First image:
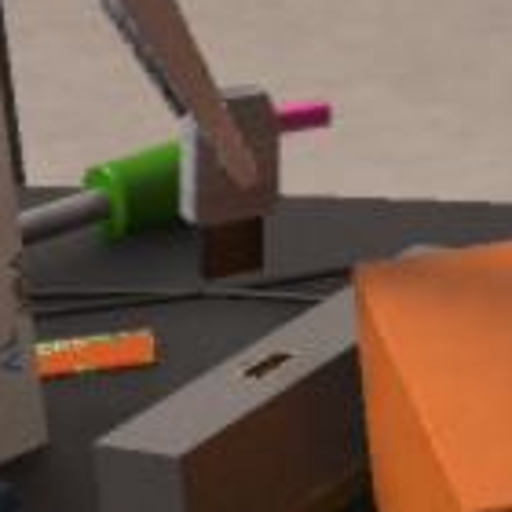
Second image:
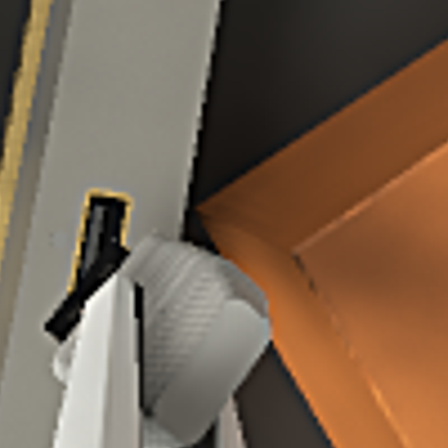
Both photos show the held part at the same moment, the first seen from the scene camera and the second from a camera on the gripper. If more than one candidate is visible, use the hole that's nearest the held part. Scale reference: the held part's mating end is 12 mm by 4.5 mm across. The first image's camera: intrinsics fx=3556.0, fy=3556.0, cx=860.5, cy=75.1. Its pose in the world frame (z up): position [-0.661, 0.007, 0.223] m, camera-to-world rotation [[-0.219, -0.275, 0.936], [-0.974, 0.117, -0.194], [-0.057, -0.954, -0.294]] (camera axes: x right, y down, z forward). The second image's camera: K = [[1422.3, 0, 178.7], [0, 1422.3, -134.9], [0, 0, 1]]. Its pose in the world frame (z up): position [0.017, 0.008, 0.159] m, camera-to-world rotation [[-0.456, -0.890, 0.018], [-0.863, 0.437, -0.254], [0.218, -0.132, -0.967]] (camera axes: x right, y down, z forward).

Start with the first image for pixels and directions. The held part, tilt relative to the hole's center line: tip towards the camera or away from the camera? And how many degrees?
5 deg away
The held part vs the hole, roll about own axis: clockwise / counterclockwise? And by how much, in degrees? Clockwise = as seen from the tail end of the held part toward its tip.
30 deg clockwise
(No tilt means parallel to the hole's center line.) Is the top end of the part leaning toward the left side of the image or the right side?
Right side
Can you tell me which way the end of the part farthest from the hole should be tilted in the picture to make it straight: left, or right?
Left
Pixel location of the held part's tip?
[229, 271]
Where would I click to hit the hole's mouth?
[268, 365]
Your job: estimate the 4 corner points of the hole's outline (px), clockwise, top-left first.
[238, 375], [275, 352], [296, 355], [259, 378]
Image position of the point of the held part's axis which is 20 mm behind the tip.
[230, 173]
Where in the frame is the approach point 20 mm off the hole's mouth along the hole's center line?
[256, 266]
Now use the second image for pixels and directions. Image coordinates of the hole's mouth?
[100, 245]
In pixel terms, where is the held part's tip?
[91, 294]
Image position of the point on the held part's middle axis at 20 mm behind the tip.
[151, 332]
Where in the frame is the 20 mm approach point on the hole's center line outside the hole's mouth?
[129, 268]
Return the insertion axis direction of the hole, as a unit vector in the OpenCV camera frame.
[-0.22, 0.13, 0.97]
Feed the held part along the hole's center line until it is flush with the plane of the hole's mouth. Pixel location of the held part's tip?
[65, 269]
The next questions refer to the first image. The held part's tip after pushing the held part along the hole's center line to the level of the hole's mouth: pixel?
[241, 369]
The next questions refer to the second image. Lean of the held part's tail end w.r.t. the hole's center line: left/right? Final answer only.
right
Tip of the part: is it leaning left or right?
Left.
